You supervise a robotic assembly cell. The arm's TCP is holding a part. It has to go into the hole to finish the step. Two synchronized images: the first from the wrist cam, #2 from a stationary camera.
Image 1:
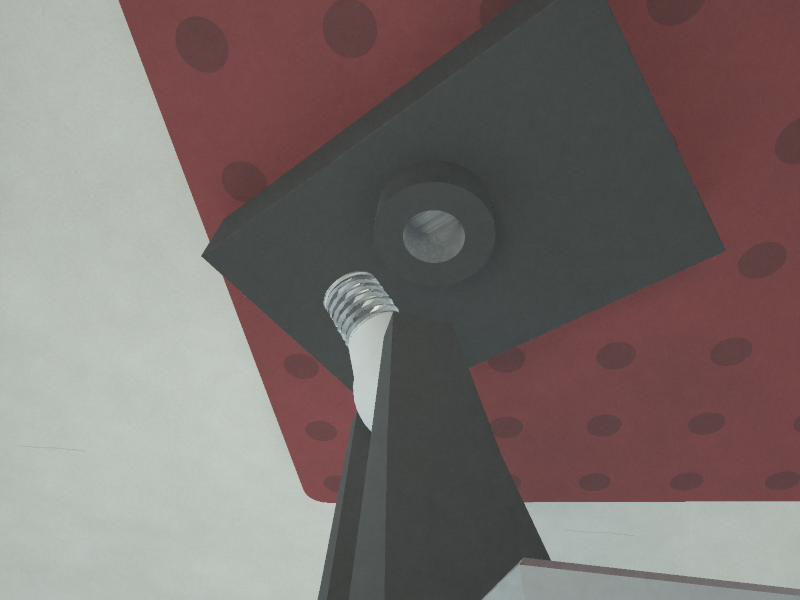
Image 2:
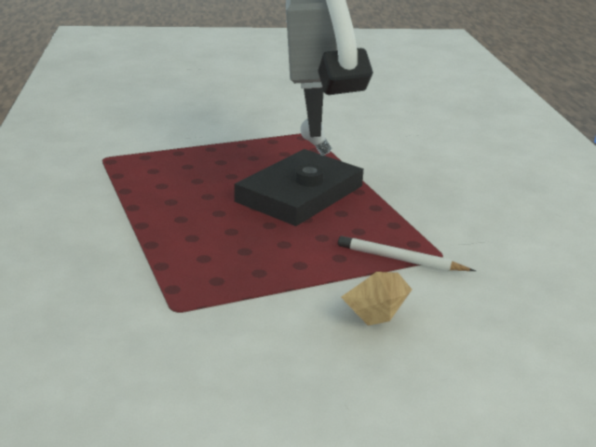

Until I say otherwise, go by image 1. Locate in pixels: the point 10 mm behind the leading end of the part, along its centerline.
x=372, y=327

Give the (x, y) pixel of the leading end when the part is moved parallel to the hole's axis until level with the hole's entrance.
x=358, y=251

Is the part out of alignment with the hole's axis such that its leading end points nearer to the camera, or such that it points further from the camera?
Nearer

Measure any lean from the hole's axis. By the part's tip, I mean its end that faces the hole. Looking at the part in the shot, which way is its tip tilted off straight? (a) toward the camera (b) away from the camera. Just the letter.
a

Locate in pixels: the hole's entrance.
x=433, y=237

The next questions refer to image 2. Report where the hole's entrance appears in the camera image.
x=309, y=170

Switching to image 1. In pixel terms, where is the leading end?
x=349, y=291

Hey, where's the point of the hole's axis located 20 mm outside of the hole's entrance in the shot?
x=431, y=294

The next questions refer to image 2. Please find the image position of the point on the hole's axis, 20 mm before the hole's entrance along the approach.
x=310, y=149

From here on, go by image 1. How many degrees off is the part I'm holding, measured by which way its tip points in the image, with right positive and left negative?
-34°

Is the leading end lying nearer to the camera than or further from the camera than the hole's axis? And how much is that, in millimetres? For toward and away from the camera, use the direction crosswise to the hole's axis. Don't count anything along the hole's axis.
Further, 6.0 mm

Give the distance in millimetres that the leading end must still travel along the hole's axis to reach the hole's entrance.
14.7 mm

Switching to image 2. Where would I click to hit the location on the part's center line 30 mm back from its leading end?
x=308, y=124

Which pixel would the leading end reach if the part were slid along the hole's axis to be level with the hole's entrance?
x=325, y=166

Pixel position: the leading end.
x=326, y=151
